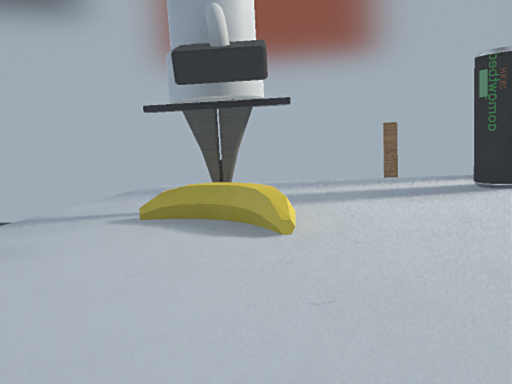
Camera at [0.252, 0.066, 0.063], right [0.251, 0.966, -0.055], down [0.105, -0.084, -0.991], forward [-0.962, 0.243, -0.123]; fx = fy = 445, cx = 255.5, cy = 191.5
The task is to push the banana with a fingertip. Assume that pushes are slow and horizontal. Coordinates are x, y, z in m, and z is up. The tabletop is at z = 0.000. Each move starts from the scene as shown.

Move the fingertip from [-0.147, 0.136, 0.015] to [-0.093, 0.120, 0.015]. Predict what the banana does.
It slides, and turns counterclockwise by about 15° (seen from above).

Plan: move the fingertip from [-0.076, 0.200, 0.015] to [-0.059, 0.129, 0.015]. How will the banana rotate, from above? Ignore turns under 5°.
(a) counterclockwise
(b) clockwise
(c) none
b

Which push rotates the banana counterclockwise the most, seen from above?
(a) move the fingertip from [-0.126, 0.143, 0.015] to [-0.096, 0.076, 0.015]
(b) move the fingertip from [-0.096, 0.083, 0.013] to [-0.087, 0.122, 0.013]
(a)
